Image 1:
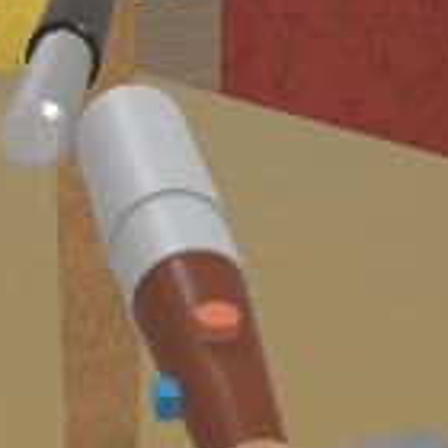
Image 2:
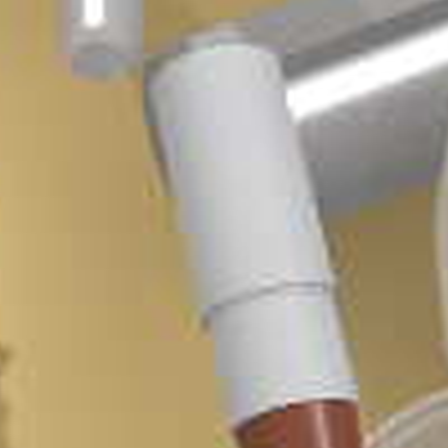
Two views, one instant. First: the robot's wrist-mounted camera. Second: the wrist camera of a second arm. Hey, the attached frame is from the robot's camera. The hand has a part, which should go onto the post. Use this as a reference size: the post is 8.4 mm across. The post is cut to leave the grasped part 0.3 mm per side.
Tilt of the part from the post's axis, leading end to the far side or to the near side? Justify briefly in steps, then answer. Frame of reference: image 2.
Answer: If it were straight, the part would be seen about 51° from end-on
It's seen about 65° from end-on
Its back end leans 65 - 51 = 14° to the far side, so its leading end points to the near side
Answer: near side
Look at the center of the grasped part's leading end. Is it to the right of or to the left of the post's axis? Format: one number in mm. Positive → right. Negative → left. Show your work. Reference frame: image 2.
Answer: Leading end at (214, 73), post at (101, 61)
Gap along the axis ≈ 1.9 mm
Pushed straight on, it lands at (213, 58)
Its miss has a component of 112.5 px right
Scale that way ≈ 10.34 px/mm
Offset = 112.5 / 10.34 = 10.9 mm
Answer: 10.9
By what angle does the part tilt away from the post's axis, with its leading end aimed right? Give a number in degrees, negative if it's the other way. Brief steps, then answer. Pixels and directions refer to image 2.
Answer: Leading end at (214, 73)
30 mm back along its center line: (284, 374)
If it were straight, that would be at (227, 346)
The difference has a component of 59.4 px right
At about 11.51 px/mm, that's 59.4 / 11.51 = 5.2 mm
Its back end leans asin(5.2 / 30) = 10° that way, so its leading end points left
Answer: -10
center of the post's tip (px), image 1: (34, 138)
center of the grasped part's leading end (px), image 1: (130, 136)
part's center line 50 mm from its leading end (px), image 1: (227, 404)
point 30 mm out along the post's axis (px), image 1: (6, 216)
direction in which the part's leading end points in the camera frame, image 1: [-0.18, -0.63, 0.76]
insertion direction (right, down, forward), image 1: [0.00, -0.45, 0.89]
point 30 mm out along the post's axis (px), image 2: (100, 330)
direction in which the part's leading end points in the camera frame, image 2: [-0.18, -0.85, 0.50]
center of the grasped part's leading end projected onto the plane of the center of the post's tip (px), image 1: (130, 132)
